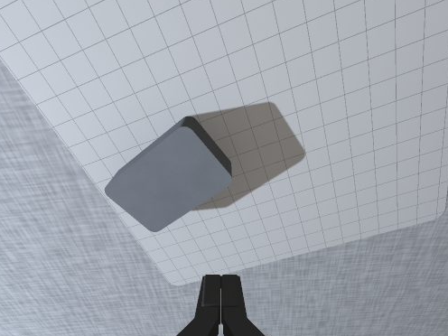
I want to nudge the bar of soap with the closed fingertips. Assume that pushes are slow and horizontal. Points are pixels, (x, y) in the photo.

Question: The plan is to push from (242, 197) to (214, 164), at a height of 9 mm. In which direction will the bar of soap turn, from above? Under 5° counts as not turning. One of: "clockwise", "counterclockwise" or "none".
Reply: counterclockwise
